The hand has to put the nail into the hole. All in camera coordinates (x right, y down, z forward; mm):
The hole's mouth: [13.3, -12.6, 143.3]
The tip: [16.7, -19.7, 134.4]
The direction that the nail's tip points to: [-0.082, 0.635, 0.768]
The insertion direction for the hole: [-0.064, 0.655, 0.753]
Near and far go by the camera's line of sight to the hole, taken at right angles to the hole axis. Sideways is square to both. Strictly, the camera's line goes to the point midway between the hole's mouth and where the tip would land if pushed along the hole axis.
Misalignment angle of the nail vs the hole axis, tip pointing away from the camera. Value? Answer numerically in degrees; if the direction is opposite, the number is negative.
1
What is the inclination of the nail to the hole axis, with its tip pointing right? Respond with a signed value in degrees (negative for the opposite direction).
-1
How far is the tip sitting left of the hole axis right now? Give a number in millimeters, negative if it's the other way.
-2.7
